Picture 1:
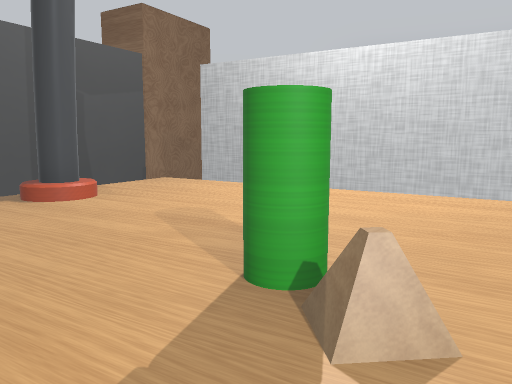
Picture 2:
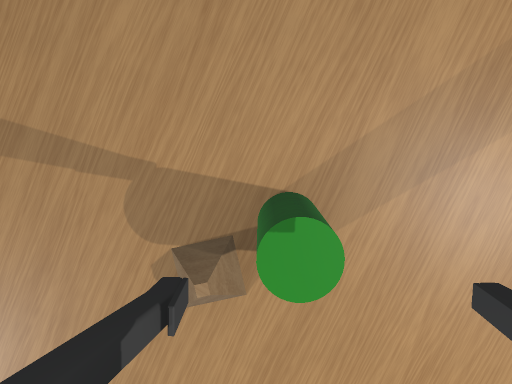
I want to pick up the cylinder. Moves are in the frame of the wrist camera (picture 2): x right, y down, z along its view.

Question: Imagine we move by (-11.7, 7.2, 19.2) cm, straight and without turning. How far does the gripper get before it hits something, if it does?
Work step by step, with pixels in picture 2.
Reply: Path of the gripper's tip: (329, 292) to (141, 330)
Height above the table: 17.4 cm to -0.6 cm
After 22.9 cm, a finger hits the table at (213, 336).
Answer: About 22.9 cm
